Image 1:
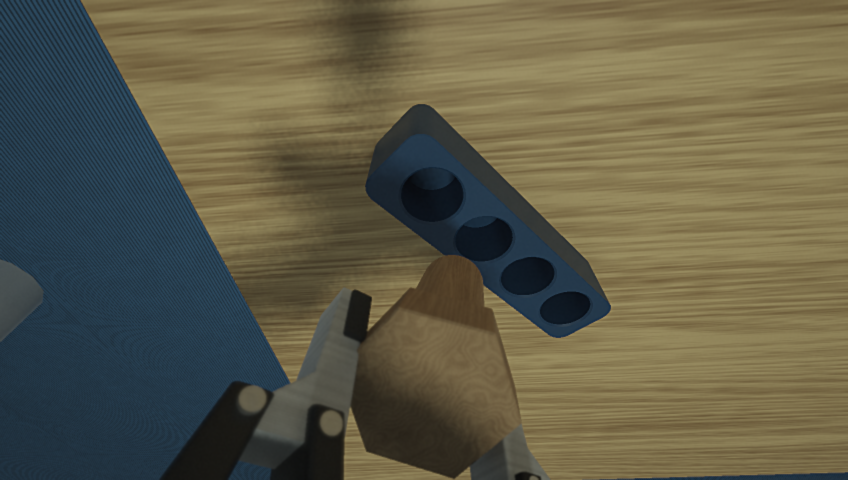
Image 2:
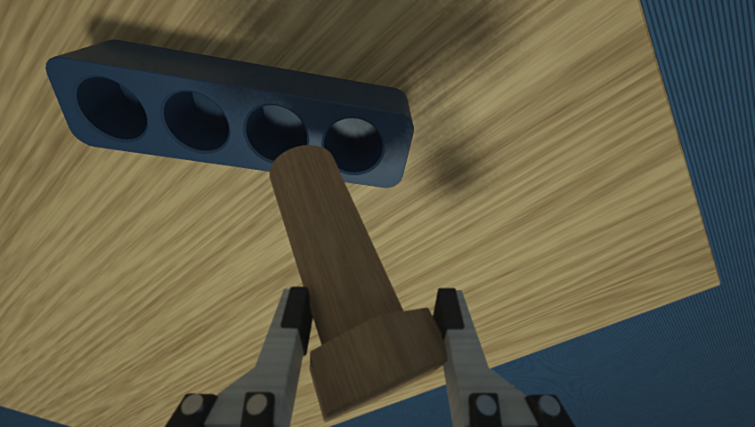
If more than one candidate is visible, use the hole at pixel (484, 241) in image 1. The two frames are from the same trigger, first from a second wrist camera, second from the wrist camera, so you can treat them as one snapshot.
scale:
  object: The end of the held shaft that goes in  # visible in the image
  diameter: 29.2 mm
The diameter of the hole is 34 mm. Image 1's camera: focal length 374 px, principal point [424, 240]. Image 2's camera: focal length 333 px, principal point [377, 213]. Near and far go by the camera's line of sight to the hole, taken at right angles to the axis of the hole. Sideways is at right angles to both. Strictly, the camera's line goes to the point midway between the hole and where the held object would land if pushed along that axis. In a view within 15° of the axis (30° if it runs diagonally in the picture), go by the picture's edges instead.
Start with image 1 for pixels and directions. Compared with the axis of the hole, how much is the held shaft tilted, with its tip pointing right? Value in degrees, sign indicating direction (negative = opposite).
3
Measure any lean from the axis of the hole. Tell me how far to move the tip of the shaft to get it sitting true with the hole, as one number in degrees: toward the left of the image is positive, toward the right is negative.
3°
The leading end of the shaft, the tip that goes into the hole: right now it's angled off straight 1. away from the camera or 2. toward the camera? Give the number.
1
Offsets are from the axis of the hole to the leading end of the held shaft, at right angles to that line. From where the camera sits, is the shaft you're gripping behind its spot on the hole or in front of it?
In front
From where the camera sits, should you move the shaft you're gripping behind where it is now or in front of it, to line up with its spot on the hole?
Behind
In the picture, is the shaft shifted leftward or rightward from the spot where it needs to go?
It's shifted leftward.
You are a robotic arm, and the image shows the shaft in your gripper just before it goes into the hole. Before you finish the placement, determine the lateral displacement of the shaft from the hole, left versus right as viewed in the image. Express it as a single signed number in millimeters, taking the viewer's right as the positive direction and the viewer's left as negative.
-19.7 mm
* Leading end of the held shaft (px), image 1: [452, 284]
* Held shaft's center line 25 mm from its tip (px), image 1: [448, 301]
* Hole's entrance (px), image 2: [276, 136]
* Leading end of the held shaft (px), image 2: [302, 170]
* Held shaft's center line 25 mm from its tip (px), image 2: [319, 213]
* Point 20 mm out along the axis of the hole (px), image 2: [267, 152]
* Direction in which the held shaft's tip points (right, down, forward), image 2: [-0.38, -0.78, 0.50]
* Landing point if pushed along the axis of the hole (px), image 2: [317, 128]
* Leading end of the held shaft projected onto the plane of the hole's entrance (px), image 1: [447, 228]
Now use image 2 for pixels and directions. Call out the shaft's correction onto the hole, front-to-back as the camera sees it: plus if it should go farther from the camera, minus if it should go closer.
+15.5 mm
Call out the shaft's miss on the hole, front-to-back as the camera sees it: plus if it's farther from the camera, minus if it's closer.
-15.5 mm
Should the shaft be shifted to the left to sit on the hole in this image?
Yes
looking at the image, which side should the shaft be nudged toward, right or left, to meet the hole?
left
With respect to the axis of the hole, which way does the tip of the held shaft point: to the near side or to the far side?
Near side
